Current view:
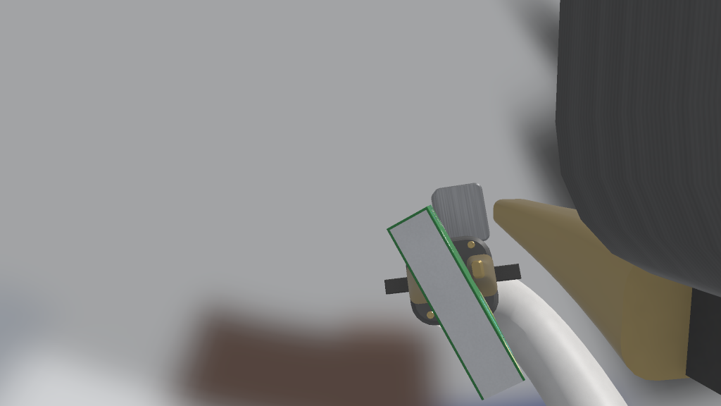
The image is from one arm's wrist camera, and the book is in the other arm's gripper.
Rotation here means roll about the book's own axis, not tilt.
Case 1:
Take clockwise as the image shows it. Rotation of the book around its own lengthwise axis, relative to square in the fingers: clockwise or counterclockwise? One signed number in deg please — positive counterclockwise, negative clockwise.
+21

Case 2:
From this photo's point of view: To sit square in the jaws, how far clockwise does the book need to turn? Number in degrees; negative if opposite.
+21

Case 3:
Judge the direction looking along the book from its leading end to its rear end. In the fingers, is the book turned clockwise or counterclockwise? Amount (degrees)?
Counterclockwise, 21°
